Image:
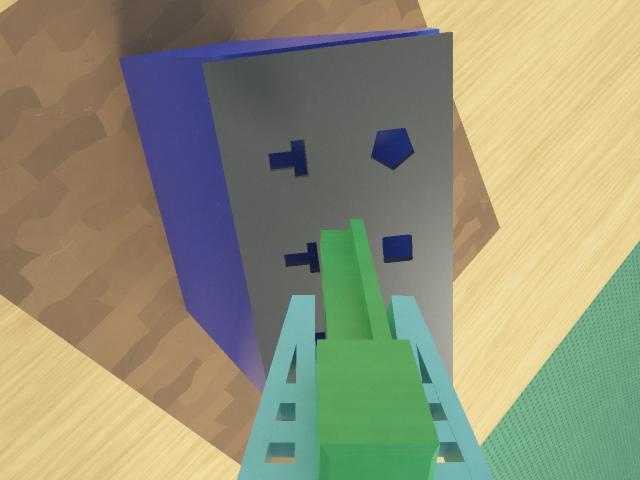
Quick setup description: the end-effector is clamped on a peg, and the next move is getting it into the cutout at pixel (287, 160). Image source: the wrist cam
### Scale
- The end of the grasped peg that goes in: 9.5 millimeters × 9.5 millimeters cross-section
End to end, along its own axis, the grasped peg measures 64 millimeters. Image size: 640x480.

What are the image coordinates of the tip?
(340, 237)
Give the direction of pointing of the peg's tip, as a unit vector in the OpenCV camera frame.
[-0.02, -0.45, 0.89]
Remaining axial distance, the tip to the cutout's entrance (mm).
31 mm
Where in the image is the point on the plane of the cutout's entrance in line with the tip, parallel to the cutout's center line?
(335, 193)
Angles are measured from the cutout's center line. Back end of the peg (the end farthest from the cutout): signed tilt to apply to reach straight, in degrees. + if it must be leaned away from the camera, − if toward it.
-2.4°
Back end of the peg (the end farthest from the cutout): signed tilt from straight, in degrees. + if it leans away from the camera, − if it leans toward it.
2.4°
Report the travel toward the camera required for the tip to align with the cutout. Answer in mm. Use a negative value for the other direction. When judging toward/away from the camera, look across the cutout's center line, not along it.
10
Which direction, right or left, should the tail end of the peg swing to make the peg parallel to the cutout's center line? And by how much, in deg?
0.9° left
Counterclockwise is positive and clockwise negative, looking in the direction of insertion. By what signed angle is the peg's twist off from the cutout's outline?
-7.8°
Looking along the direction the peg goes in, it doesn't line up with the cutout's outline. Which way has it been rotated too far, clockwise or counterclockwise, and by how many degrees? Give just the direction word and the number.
clockwise 7.8
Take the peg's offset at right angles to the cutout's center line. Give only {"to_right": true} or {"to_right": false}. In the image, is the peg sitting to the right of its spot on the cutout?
{"to_right": true}
